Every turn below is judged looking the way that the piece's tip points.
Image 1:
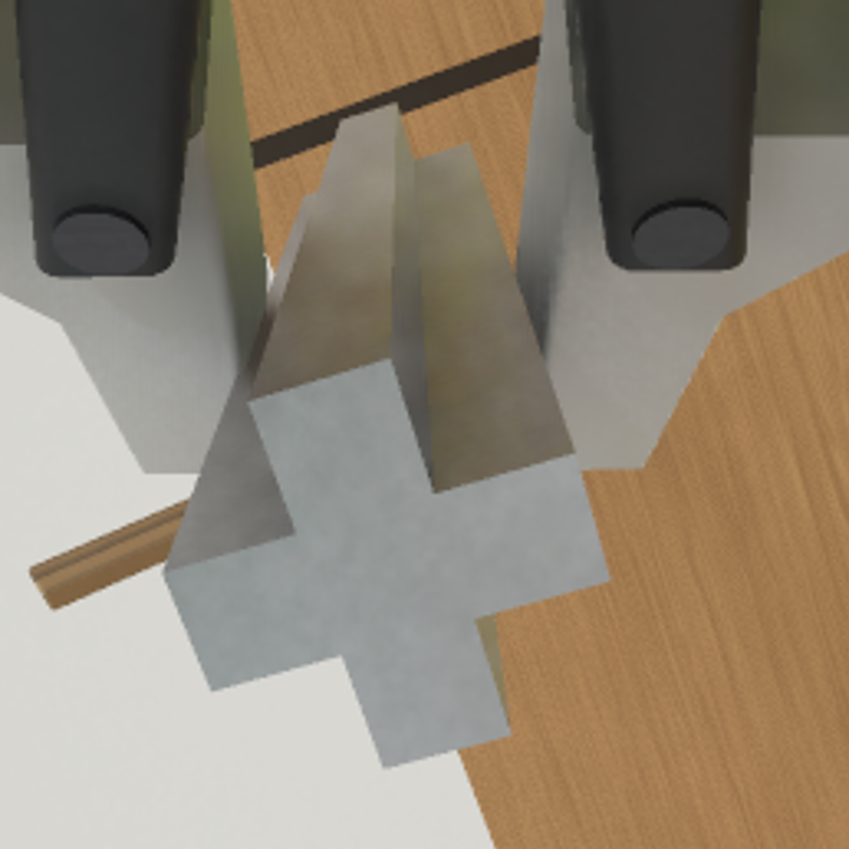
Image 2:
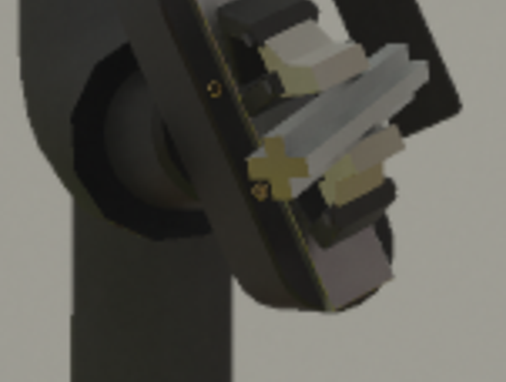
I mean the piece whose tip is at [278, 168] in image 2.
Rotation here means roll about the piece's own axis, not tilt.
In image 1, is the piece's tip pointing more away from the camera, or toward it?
away
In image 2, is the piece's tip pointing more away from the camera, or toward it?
toward
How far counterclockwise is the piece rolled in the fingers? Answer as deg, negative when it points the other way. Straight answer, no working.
+17
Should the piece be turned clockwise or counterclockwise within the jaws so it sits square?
clockwise
